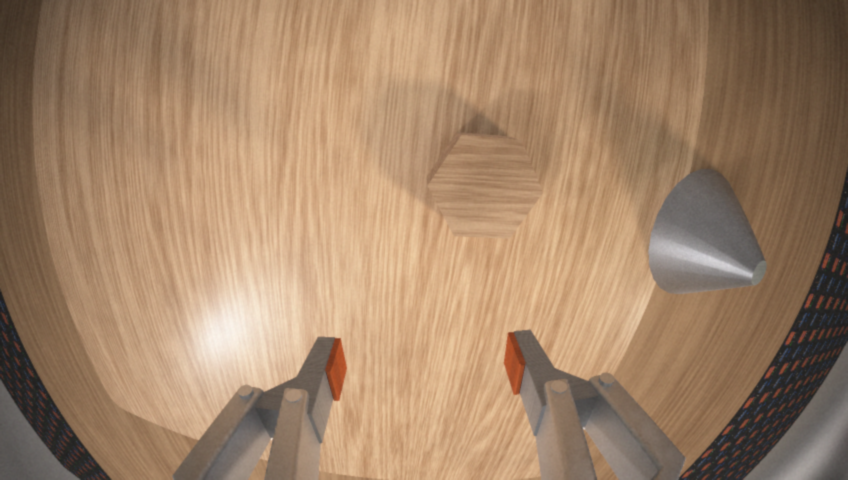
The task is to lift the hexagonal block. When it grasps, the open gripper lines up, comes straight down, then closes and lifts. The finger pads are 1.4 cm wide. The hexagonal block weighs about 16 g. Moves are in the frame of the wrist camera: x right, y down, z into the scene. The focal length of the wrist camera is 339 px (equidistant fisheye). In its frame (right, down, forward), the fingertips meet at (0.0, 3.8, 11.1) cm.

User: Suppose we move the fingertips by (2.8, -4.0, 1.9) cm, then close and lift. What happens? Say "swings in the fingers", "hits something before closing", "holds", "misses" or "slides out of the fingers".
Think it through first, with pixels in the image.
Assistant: Open fingertips: (425, 238) and (562, 234)
Their height above the table: 2.6 cm
Way in: clear.
Between the pads: nothing. They close 0.8 cm short of it.
Answer: misses

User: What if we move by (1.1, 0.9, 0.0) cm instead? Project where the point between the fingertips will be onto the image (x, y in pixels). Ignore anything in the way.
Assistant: (455, 376)

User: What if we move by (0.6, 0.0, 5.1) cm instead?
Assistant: (436, 318)
